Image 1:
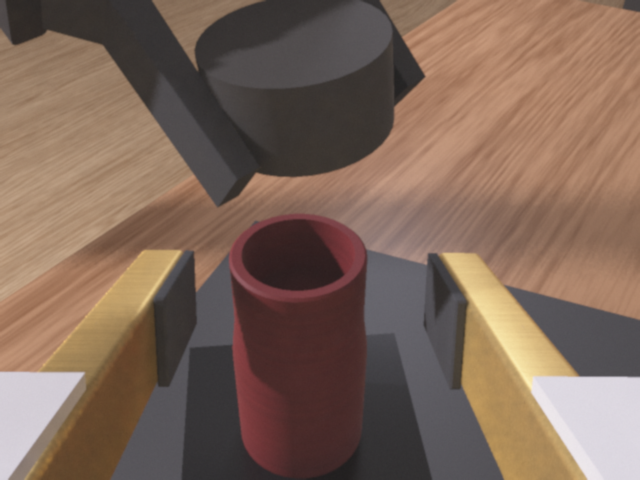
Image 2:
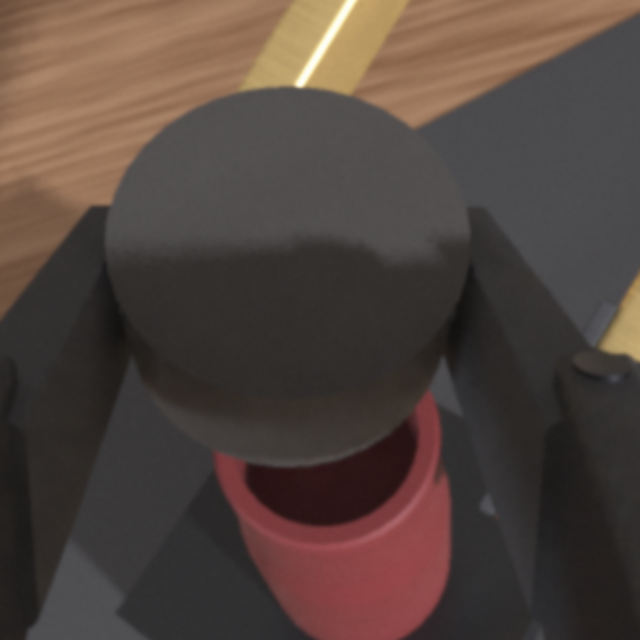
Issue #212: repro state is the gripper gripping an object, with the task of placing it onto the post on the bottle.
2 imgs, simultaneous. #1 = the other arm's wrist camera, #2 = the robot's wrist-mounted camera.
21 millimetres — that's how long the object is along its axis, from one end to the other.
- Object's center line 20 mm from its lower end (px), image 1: (293, 39)
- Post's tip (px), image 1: (298, 252)
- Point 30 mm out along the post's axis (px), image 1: (296, 152)
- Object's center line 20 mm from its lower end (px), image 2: (289, 230)
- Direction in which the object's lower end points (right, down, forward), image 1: [0.09, 0.73, 0.68]
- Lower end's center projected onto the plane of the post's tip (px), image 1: (305, 254)
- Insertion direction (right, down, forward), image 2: [0.10, 0.55, 0.83]
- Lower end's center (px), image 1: (303, 122)
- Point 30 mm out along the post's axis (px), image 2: (303, 352)
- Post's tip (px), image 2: (325, 431)
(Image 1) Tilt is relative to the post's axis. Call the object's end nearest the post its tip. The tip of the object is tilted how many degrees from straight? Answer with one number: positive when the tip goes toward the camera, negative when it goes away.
-5°
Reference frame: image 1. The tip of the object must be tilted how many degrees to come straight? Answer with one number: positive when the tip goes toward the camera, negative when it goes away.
+5°
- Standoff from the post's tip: 38.4 mm
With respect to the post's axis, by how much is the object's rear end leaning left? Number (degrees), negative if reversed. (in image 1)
6
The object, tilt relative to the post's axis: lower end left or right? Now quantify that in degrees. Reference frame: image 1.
Right, 6 deg
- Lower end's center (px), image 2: (288, 311)
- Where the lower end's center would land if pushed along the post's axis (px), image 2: (319, 421)
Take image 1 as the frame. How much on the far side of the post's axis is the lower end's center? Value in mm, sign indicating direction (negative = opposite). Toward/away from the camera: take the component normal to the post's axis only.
-0.9
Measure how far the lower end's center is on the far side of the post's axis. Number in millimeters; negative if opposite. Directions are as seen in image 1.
-0.9
